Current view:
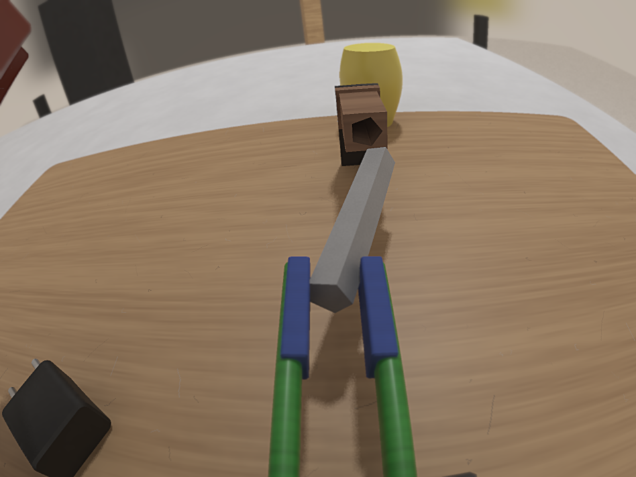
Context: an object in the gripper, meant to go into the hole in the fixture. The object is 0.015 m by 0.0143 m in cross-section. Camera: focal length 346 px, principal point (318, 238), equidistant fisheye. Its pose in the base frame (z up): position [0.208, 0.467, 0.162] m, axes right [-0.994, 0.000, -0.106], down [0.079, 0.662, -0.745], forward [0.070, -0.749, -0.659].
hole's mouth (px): (366, 132)
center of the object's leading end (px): (379, 159)
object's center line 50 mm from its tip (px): (355, 224)
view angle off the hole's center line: 25°
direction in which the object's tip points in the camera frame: [0.31, -0.66, 0.68]
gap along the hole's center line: 11.4 mm
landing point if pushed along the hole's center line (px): (376, 149)
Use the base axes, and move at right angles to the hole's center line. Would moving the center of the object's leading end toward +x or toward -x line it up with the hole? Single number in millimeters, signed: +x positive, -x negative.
4.9
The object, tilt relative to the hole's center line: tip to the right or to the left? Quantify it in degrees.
right, 18°
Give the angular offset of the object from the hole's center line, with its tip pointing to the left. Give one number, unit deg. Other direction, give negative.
-18
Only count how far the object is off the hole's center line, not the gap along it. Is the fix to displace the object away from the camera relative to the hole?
No
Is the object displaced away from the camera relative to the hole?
Yes
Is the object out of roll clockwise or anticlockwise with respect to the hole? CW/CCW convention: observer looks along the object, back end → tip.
clockwise
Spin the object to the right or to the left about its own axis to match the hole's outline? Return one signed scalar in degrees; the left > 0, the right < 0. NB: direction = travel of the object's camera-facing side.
6
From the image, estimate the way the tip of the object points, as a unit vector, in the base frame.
[-0.31, -0.95, 0.01]
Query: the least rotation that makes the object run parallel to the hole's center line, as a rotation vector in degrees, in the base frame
[1, 0, 18]
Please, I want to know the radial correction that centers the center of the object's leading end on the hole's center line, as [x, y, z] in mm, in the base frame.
[4.9, 0.0, 10.0]
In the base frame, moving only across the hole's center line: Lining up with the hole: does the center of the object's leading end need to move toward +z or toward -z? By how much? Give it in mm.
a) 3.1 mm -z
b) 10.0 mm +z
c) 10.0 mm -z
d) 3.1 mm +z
b
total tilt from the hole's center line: 18°
